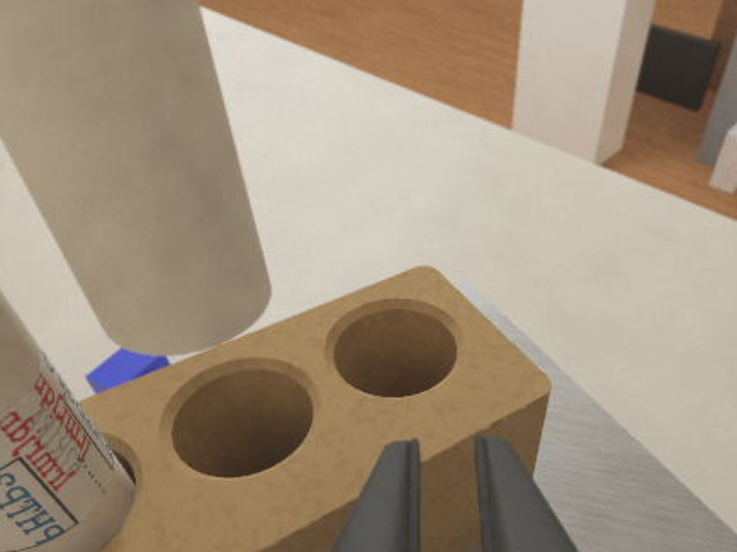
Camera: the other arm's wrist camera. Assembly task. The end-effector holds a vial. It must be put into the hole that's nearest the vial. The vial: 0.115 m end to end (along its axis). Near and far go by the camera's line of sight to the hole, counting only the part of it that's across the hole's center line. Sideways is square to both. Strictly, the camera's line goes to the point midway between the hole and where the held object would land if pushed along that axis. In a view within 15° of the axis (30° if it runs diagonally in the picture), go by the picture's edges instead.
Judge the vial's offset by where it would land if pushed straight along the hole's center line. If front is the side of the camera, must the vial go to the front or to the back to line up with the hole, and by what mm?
To the back, 5.1 mm.
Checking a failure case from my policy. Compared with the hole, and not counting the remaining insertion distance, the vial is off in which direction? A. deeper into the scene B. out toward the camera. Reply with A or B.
B
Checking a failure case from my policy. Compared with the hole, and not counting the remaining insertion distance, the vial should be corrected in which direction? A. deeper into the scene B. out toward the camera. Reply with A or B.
A
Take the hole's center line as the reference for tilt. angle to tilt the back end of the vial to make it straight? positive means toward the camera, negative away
+2°
